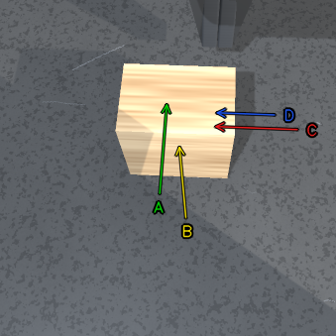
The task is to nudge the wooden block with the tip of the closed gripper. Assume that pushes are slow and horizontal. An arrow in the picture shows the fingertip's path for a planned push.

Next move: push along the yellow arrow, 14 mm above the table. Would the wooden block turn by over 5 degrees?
No.
